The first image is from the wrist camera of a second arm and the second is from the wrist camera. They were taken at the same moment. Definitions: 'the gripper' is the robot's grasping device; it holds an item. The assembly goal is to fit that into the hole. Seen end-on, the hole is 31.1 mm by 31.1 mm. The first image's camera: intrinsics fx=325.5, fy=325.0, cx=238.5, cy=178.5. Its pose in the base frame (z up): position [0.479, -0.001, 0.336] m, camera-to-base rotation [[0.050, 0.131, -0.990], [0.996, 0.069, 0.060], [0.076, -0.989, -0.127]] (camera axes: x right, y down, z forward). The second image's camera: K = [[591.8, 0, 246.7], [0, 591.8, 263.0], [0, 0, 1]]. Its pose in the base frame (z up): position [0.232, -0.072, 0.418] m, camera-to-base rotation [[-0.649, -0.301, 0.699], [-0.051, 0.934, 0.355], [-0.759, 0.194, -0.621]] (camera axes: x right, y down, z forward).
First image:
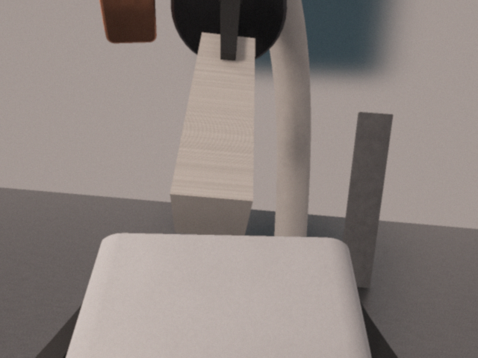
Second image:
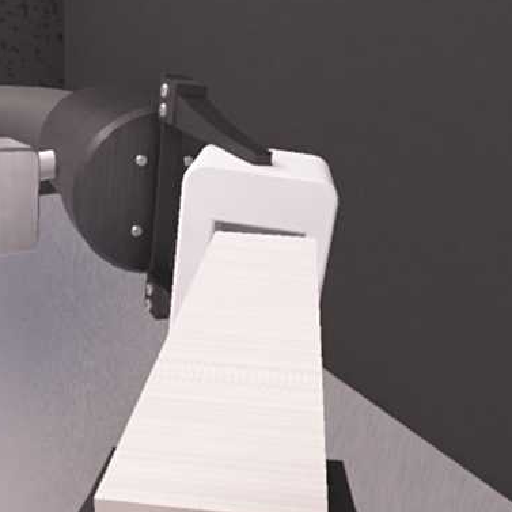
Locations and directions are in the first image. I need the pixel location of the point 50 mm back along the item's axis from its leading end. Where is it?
(219, 128)

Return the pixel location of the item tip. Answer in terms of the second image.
(262, 280)

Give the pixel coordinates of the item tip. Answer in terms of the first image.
(210, 218)

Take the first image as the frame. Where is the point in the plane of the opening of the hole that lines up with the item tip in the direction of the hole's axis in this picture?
(205, 275)

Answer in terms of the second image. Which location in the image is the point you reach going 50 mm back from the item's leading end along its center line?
(247, 367)

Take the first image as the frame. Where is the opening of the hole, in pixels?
(224, 272)

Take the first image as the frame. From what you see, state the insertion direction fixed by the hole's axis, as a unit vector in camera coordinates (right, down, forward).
[-0.02, 0.78, -0.62]

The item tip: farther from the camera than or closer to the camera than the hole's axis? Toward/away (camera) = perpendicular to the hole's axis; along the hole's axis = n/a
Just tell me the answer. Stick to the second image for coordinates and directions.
closer

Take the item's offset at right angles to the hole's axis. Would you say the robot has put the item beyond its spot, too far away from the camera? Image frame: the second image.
No

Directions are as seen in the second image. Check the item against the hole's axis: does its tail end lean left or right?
left

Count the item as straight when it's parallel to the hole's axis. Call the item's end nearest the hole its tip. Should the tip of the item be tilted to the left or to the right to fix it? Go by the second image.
The tip should be tilted to the left.

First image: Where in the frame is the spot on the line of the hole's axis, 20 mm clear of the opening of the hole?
(226, 222)

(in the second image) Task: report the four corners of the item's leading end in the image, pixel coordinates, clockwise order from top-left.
(215, 231), (315, 238), (307, 328), (213, 320)

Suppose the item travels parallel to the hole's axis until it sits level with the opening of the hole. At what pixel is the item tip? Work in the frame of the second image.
(265, 254)

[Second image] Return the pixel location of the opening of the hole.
(253, 270)

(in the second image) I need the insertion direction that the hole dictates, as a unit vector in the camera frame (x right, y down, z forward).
[0.07, -0.35, 0.93]

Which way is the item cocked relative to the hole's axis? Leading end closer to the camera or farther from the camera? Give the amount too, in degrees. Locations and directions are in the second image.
closer, 1 degree

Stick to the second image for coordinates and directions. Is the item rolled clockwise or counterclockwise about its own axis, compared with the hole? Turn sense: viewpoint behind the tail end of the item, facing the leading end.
counterclockwise

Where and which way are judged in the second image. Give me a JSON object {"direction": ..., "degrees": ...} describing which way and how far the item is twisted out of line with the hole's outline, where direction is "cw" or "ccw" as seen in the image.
{"direction": "ccw", "degrees": 5}

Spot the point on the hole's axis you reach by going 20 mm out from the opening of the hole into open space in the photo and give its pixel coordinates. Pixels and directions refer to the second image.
(250, 294)

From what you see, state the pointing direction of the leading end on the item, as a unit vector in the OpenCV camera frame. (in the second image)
[0.09, -0.36, 0.93]
